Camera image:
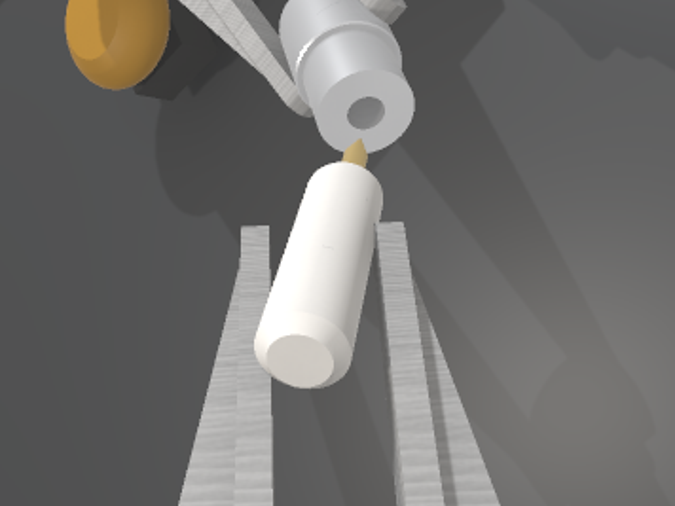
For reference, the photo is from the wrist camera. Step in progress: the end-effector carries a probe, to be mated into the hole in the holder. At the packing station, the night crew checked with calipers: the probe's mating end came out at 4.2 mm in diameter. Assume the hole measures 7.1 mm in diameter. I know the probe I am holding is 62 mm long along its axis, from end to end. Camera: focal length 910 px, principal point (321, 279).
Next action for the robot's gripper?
Tilt the probe's tail end 15.6 degrees right and 16.6 degrees away from the camera, pivoting on its tip. Shift the probe 2.8 mm right and 1.7 mm towards the camera. Then slide it straight in.
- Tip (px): (360, 140)
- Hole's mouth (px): (366, 113)
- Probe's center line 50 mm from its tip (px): (315, 303)
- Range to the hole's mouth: 16.9 cm
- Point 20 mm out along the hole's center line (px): (393, 181)
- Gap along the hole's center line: 4.4 mm
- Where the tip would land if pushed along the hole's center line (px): (354, 126)
